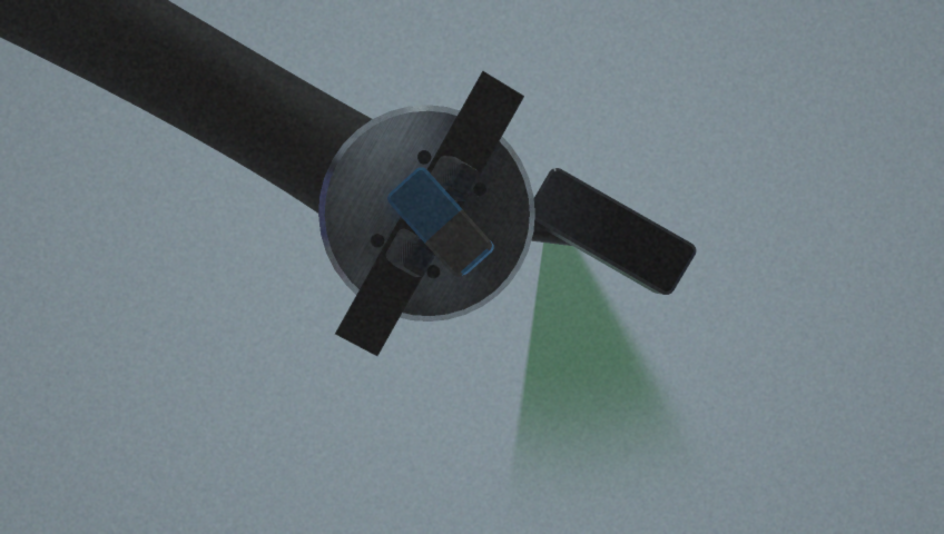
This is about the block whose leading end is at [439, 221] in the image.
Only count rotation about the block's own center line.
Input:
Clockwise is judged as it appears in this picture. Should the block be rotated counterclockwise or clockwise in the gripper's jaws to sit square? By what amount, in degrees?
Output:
counterclockwise, 19°
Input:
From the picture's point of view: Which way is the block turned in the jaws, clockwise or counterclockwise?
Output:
clockwise
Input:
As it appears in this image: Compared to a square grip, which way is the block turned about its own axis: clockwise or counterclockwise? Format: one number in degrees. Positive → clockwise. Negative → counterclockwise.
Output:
+19
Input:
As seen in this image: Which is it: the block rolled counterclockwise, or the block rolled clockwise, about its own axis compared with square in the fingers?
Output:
clockwise
